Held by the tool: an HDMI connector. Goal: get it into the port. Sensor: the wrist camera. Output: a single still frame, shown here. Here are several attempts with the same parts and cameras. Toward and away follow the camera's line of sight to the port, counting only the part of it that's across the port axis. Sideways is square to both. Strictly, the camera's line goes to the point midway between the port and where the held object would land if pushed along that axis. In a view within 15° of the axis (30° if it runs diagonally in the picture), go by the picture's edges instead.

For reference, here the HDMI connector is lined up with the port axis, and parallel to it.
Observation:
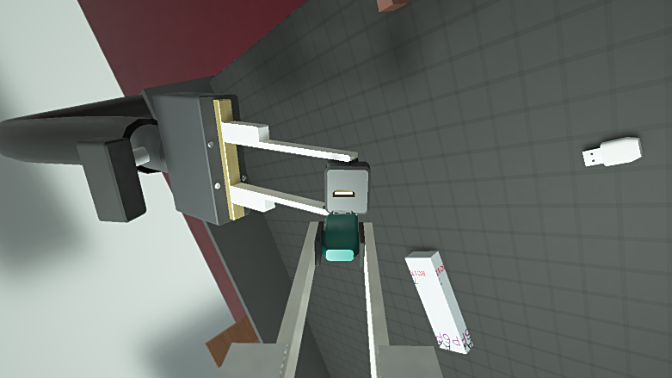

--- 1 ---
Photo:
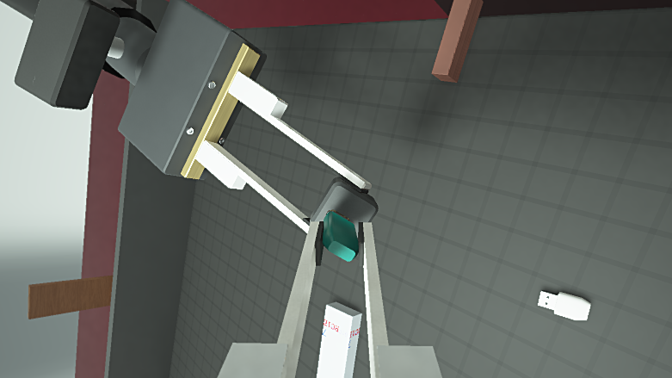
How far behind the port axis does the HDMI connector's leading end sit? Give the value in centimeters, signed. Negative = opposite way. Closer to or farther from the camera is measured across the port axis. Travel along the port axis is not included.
0.00
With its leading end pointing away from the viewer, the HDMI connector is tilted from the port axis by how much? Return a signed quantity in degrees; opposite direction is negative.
0
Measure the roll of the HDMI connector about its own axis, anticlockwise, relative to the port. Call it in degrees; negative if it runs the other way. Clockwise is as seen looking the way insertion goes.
0
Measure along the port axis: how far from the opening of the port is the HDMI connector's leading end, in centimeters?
0.13 cm

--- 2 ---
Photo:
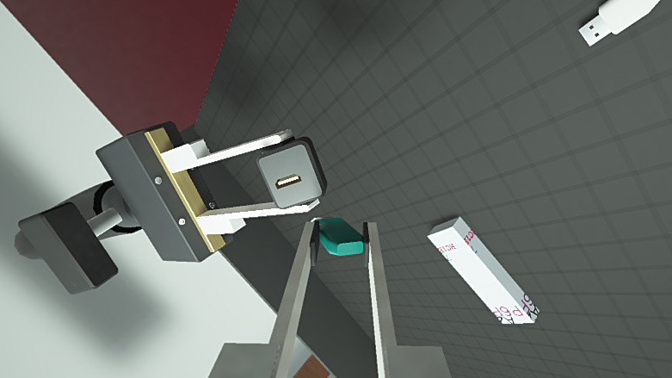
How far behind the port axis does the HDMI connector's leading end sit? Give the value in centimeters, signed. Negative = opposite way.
1.27
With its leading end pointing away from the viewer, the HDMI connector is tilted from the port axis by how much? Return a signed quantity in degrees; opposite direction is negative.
14
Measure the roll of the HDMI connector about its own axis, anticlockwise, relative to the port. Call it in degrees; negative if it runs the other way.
-20
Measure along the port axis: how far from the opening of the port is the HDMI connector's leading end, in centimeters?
0.26 cm

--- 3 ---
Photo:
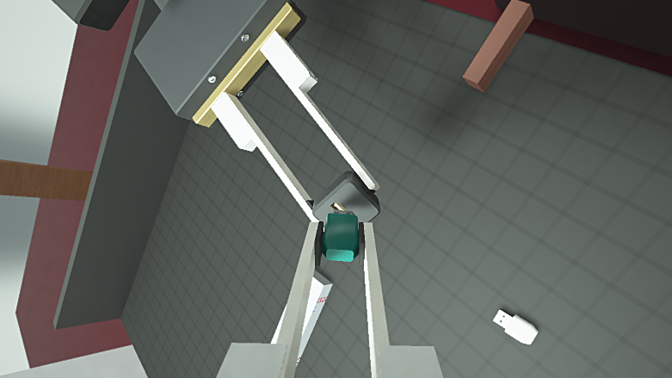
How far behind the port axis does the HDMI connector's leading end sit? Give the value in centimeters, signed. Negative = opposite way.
-0.27
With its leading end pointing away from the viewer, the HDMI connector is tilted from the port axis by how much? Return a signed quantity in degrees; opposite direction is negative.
3
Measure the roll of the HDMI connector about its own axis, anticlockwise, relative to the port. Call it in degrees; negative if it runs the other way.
42
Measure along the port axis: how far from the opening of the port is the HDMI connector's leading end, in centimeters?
0.95 cm

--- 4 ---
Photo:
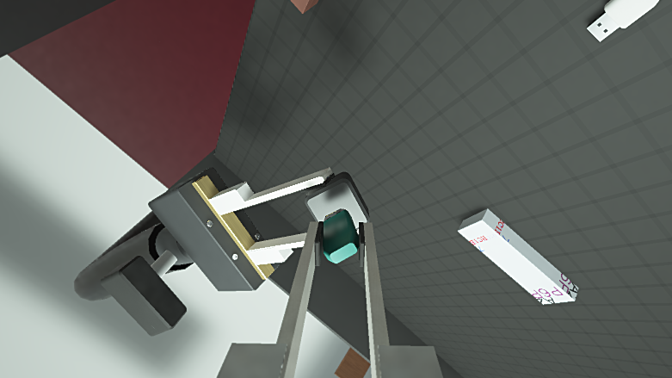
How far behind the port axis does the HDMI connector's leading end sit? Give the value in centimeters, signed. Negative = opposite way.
-0.45
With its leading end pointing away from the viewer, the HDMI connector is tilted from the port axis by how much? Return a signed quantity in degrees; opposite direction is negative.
4
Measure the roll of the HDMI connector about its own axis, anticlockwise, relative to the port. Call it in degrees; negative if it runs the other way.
1
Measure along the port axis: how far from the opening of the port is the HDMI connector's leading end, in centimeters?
1.16 cm

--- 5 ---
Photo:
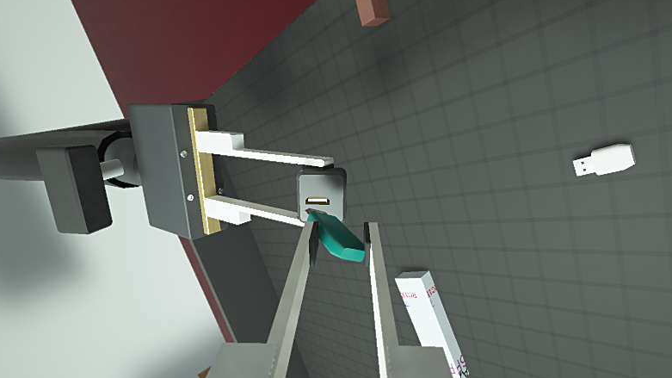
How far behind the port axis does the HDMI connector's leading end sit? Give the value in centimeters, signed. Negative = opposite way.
0.10
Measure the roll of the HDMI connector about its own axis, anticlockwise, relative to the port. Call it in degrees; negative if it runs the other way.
-21
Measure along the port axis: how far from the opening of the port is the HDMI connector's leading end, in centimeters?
2.10 cm

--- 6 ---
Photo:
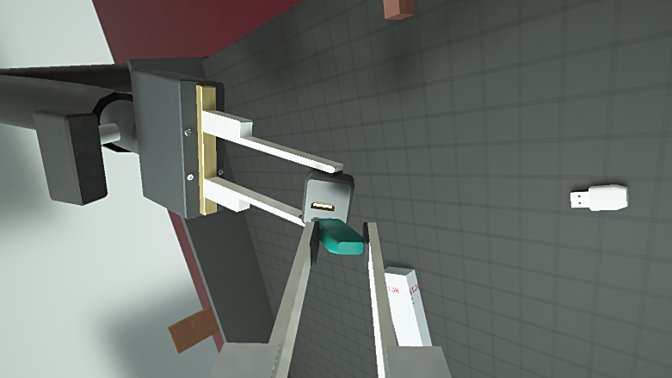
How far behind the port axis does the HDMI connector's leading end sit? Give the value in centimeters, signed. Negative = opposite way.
0.08
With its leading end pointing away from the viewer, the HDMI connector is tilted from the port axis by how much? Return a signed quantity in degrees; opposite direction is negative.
12
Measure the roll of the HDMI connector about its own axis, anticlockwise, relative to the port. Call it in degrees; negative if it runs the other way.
0
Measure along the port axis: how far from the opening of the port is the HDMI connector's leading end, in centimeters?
2.04 cm

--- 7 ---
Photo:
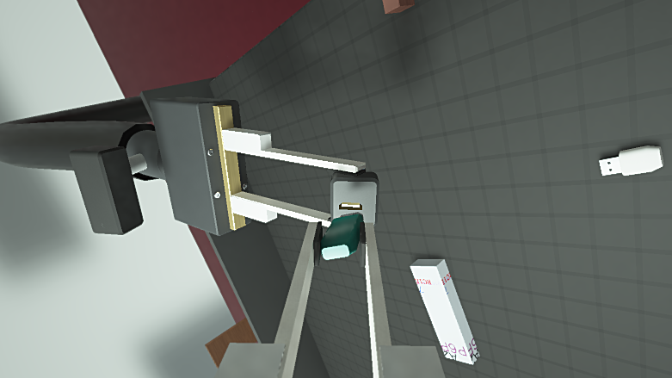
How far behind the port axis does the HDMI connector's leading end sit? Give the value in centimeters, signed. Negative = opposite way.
-0.17
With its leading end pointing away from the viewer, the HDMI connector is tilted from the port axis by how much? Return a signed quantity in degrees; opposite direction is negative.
4
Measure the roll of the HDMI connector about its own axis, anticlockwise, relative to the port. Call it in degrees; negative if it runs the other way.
15
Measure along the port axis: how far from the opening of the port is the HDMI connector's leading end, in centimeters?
2.16 cm
